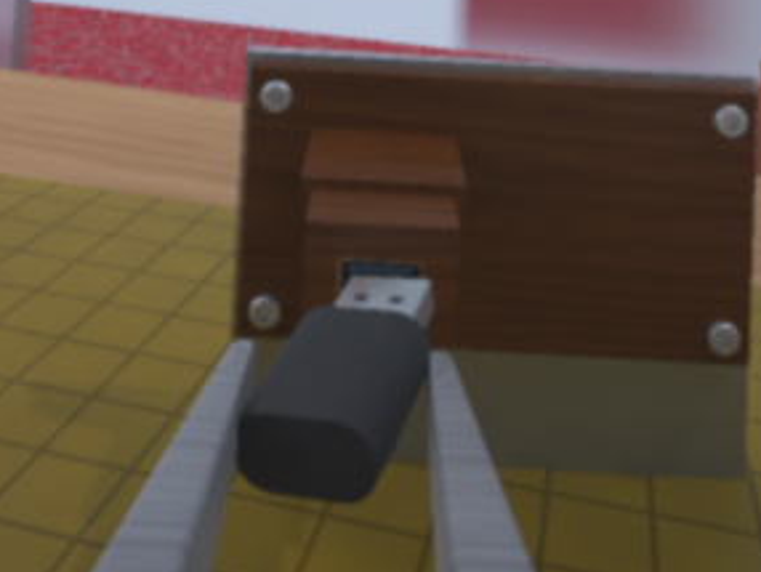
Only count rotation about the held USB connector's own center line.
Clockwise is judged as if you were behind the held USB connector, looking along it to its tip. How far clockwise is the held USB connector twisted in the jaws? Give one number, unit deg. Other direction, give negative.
-10
